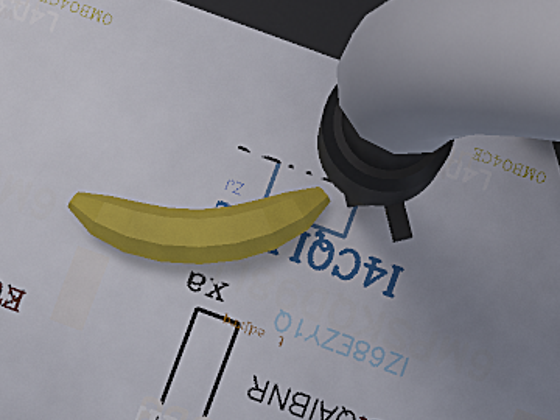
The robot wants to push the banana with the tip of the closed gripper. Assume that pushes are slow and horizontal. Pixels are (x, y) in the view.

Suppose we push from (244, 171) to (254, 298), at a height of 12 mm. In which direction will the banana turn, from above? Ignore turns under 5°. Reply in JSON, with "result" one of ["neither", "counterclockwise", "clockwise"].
{"result": "clockwise"}

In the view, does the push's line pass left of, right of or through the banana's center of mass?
Right of it

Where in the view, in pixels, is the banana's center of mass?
(199, 227)

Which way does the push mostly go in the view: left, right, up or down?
down
